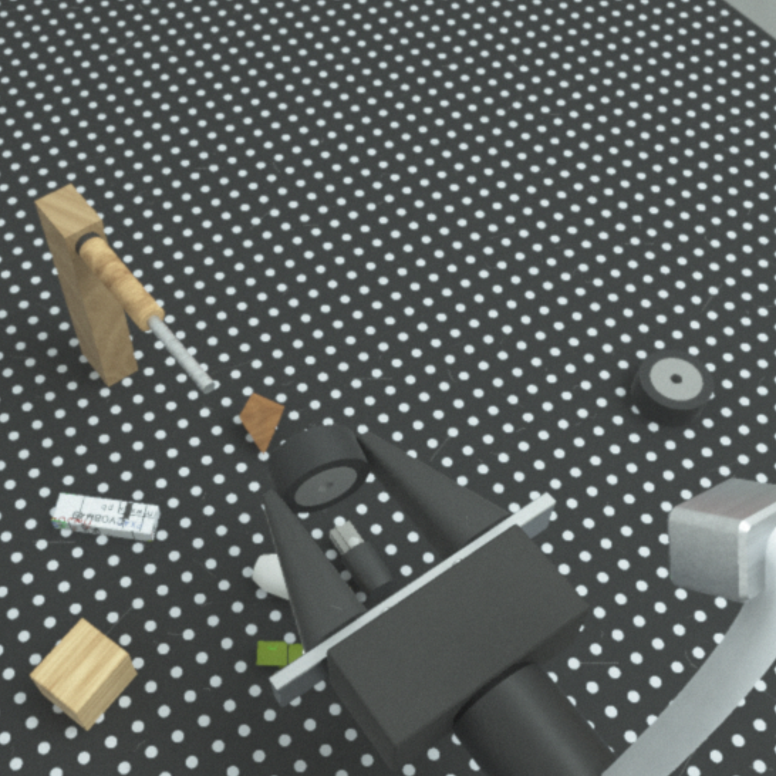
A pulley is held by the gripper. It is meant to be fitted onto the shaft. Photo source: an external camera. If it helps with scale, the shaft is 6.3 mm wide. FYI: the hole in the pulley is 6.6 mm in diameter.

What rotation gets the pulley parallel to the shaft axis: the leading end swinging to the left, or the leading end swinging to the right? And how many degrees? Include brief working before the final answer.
Leading end at (309, 452)
10 mm back along its center line: (318, 471)
If it were straight, that would be at (323, 468)
The difference has a component of 5.8 px to the left
At about 2.38 px/mm, that's 5.8 / 2.38 = 2.4 mm
Its tail end leans asin(2.4 / 10) = 14° that way, so its leading end points to the right
Answer: 14° left
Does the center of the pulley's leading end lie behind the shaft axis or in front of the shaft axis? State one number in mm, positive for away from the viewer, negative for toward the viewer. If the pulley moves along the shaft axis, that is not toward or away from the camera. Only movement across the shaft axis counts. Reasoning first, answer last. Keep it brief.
Leading end at (309, 452), shaft at (209, 387)
Gap along the axis ≈ 47.3 mm
Pushed straight on, it lands at (245, 378)
Its miss has a component of 16.9 px away from the viewer
Scale that way ≈ 1.16 px/mm
Offset = 16.9 / 1.16 = 14.6 mm
Answer: 14.6
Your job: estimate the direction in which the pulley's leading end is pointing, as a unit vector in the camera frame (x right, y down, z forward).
[-0.38, -0.80, 0.47]
